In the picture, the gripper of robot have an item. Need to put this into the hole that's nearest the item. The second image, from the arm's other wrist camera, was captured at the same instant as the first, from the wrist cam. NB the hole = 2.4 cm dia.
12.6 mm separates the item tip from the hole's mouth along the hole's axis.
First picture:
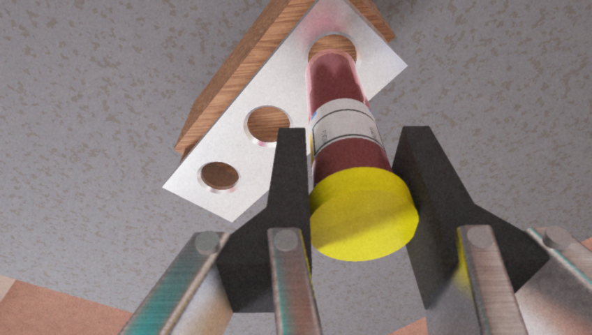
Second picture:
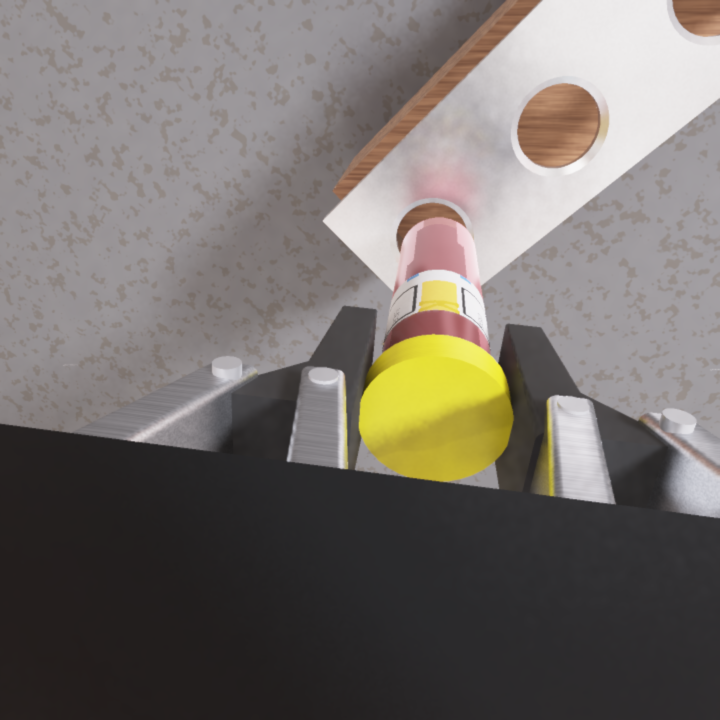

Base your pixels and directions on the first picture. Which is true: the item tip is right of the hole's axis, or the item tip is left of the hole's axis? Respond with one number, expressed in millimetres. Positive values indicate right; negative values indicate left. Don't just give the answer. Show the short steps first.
Leading end at (330, 72), hole at (332, 60)
Gap along the axis ≈ 12.6 mm
Pushed straight in, it lands at (328, 61)
Its miss has a component of 4.5 px left
Scale that way ≈ 2.1 px/mm
Offset = 4.5 / 2.1 = 2.1 mm
So: -2.1
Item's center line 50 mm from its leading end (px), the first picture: (343, 136)
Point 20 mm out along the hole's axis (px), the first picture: (336, 79)
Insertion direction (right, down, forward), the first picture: [-0.01, -0.65, 0.76]
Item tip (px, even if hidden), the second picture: (437, 252)
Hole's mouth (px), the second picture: (431, 240)
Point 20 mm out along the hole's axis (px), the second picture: (430, 261)
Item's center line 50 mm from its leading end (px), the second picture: (436, 323)
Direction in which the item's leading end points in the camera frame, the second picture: [0.12, -0.50, 0.86]
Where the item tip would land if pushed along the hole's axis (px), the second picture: (438, 240)
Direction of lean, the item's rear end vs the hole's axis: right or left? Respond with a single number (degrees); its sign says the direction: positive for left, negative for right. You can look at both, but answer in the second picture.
0
